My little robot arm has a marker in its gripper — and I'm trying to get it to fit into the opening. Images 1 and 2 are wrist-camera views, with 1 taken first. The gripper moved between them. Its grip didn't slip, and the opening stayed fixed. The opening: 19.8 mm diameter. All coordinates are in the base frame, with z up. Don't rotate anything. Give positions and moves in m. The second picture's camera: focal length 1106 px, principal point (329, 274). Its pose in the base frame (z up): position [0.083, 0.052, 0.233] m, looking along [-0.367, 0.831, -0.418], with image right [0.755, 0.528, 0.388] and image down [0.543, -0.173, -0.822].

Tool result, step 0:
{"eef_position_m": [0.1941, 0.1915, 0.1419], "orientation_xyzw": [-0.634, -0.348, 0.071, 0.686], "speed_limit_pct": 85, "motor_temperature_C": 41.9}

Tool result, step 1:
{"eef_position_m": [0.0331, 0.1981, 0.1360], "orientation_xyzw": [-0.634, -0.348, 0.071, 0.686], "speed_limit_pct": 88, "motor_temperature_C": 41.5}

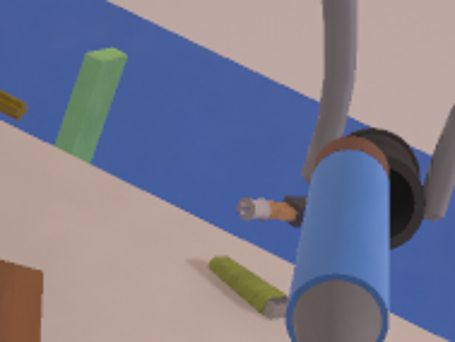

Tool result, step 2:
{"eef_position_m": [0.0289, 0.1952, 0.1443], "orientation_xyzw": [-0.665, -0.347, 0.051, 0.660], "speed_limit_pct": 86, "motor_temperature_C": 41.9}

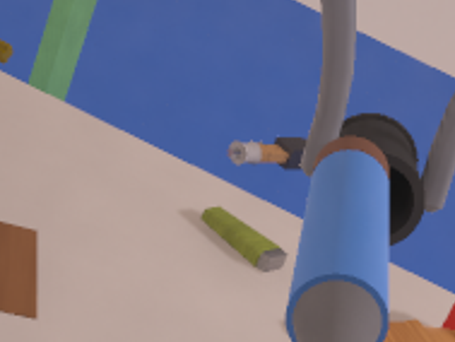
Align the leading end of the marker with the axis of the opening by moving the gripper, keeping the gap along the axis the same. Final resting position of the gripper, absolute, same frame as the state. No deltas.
[0.0373, 0.1996, 0.1384]
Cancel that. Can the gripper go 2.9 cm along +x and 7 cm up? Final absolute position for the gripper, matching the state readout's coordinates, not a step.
[0.0579, 0.1952, 0.2143]
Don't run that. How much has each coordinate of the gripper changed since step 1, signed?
[-0.0042, -0.0029, 0.0083]
